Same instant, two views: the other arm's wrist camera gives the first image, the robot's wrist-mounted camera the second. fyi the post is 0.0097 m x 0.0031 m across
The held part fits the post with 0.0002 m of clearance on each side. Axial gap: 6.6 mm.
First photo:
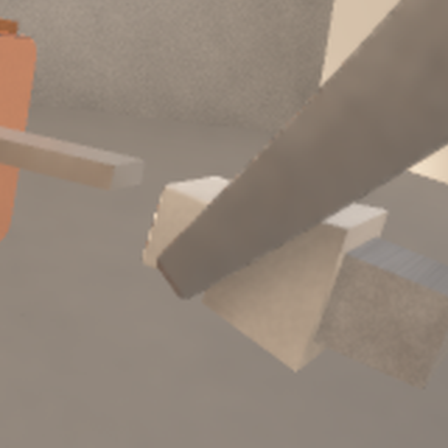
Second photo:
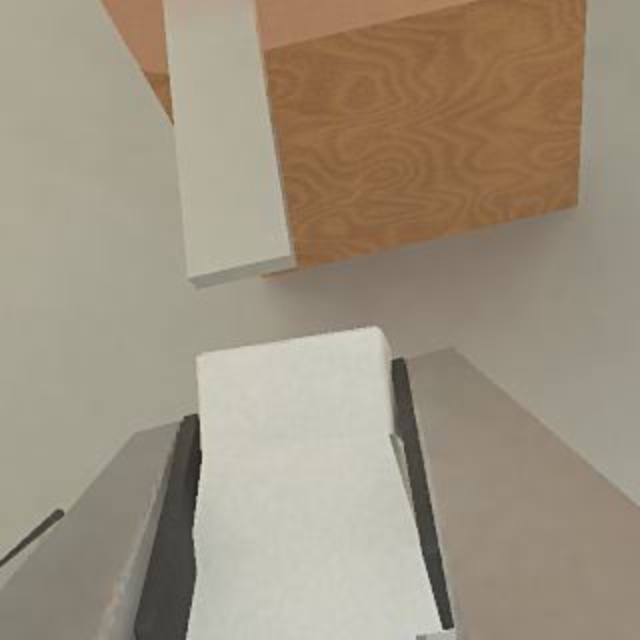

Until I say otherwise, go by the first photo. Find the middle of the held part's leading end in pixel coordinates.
(180, 217)

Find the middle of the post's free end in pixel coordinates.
(128, 175)

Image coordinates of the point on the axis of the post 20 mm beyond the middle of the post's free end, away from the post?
(282, 212)

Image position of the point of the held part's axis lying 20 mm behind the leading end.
(325, 277)

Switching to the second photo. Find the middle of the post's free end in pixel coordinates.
(243, 272)

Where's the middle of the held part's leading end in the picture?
(296, 349)

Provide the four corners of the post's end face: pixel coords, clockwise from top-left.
(187, 278), (290, 254), (297, 266), (196, 289)

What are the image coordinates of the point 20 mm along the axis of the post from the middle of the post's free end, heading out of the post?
(272, 509)

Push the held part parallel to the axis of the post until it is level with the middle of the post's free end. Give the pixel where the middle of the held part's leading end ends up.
(285, 280)

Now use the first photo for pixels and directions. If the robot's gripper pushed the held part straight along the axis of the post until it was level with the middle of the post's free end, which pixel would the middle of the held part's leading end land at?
(132, 205)

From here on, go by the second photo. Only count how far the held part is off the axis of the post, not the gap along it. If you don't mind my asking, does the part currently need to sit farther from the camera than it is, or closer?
closer

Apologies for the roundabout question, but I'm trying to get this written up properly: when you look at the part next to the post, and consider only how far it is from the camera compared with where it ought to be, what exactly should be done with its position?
Move it closer to the camera

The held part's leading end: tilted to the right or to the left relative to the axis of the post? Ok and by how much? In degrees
Right, 3°

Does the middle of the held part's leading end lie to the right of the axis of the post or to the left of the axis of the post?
Right

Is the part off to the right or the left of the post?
It's off to the right.

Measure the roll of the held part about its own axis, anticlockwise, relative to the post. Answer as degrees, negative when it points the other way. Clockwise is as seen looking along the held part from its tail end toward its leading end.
0

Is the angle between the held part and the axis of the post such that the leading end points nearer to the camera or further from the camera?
Nearer

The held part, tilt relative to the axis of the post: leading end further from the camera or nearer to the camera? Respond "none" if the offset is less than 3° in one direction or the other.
Nearer

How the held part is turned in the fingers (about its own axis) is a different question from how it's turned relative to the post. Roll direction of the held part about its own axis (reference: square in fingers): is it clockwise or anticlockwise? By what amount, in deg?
Anticlockwise, 1°

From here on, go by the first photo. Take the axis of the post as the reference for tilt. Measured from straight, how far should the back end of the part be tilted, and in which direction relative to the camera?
2°, away from the camera

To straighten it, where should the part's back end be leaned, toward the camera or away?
It should be leaned away from the camera.
